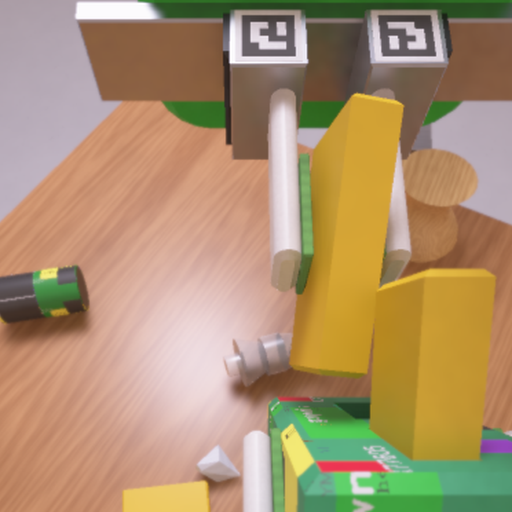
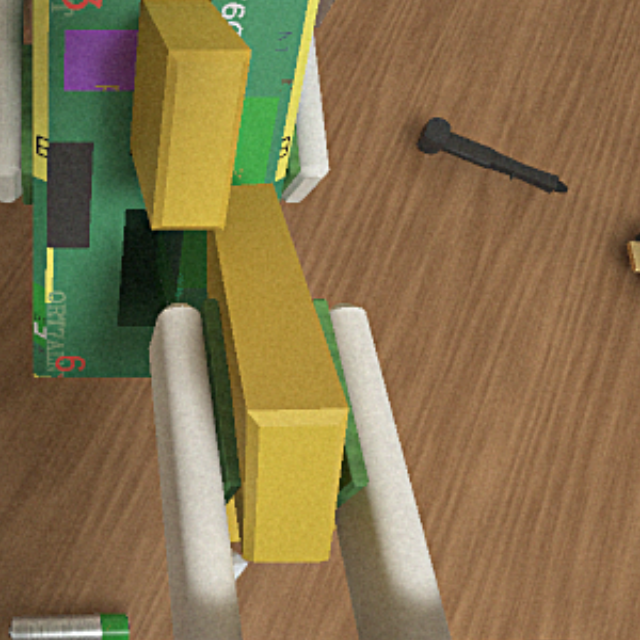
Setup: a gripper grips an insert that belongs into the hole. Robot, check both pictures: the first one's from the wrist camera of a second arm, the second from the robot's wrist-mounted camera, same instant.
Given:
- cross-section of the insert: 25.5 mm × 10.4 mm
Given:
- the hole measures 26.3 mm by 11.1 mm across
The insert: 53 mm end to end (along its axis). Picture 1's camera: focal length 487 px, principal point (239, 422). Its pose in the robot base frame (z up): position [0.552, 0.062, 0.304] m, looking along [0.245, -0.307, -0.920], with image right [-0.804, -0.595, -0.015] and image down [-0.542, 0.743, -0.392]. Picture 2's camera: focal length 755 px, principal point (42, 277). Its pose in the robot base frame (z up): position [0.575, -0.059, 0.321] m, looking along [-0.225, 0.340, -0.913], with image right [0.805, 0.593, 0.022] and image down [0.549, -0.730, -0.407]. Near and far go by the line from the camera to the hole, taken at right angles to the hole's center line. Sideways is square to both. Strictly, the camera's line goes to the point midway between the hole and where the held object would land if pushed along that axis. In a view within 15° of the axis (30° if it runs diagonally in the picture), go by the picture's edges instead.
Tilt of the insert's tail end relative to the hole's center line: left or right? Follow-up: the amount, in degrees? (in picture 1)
right, 5.1 deg
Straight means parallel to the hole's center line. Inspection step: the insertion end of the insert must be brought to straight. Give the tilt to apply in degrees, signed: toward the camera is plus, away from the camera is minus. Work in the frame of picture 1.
-3.2°
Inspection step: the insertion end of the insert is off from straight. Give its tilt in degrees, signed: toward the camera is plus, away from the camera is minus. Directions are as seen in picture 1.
3.2°
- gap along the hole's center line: 10.2 mm
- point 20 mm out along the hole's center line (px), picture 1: (368, 330)
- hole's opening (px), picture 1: (365, 410)
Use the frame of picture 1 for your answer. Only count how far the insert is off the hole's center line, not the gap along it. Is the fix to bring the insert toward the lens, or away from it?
Away from the lens, 13.4 mm.
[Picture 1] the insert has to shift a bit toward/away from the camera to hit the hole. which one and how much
away, 13.4 mm
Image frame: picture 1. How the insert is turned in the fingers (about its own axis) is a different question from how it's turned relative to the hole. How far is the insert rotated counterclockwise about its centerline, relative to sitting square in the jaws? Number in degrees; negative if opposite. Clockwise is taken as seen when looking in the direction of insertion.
7.7
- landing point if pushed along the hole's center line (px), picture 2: (224, 220)
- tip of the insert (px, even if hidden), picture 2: (237, 248)
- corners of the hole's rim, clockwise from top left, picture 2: (125, 208), (186, 209), (172, 326), (117, 326)
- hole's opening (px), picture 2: (150, 270)
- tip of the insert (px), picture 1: (323, 373)
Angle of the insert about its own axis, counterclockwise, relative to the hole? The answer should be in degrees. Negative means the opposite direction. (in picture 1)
7.6
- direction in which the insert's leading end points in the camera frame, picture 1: [-0.10, 0.98, 0.14]
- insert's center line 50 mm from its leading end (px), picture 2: (287, 475)
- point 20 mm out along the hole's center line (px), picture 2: (165, 333)
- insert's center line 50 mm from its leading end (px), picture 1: (352, 140)
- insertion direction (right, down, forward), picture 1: [0.00, 0.98, 0.18]
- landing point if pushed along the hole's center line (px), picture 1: (322, 417)
